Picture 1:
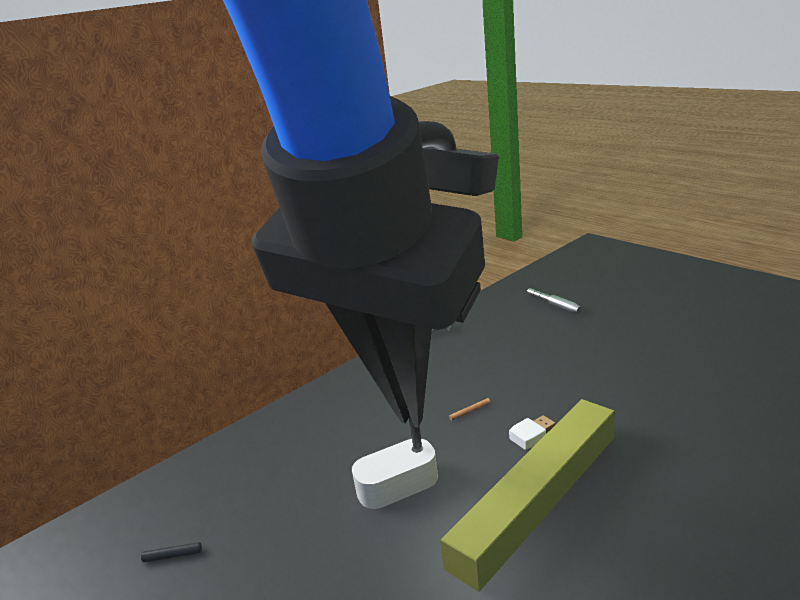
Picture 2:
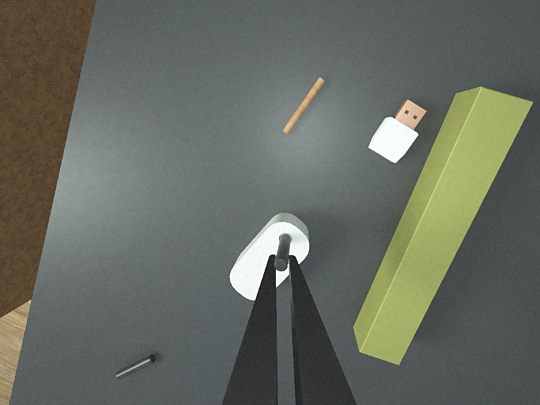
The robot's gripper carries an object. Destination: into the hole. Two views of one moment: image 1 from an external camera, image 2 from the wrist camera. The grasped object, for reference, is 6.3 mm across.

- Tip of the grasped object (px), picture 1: (417, 446)
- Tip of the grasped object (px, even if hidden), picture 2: (285, 238)
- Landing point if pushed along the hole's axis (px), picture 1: (417, 448)
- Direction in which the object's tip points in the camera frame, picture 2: [0.12, -0.23, 0.97]
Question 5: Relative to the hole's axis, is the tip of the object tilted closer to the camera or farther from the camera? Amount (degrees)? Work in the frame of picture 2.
0 degrees
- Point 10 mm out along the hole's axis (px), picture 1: (415, 436)
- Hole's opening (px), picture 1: (417, 448)
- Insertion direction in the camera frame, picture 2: [0.12, -0.23, 0.97]
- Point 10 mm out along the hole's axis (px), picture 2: (284, 245)
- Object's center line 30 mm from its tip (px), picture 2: (281, 260)
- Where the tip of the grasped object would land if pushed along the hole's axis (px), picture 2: (285, 238)
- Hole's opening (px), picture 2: (285, 239)
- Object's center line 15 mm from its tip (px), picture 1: (415, 428)
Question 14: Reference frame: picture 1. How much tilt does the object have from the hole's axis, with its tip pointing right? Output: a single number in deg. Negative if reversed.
0
